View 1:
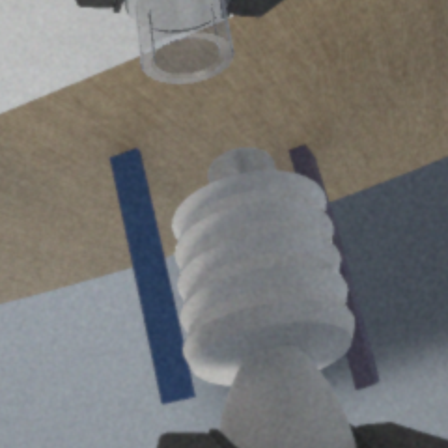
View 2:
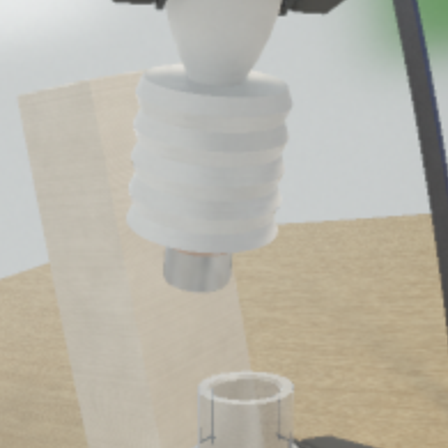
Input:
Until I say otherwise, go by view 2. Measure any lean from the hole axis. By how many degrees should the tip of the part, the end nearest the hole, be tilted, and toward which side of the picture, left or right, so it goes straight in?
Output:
7° to the right
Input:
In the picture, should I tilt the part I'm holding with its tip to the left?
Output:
No
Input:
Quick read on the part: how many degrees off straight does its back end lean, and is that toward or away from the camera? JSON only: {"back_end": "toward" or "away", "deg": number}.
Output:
{"back_end": "toward", "deg": 11}
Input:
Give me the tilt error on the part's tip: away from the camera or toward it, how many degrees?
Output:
Away from the camera, 11°
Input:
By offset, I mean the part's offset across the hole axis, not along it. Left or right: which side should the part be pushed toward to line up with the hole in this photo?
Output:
right
